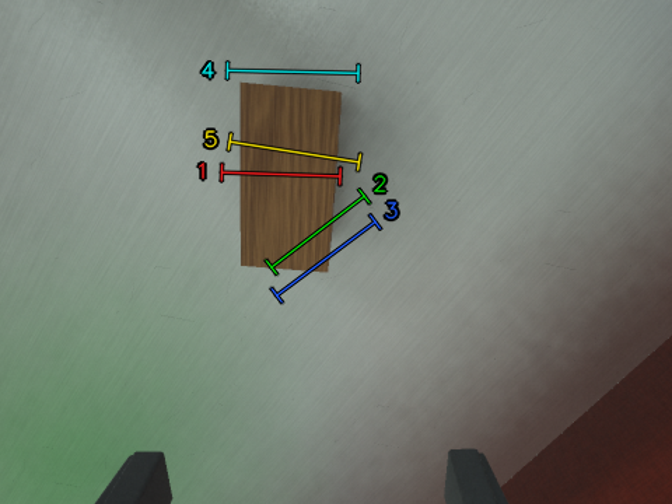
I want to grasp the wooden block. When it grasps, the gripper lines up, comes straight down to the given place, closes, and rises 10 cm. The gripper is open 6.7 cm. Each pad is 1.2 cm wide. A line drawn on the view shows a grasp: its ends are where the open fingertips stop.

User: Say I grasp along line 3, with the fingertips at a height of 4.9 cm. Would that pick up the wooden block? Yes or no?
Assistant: No
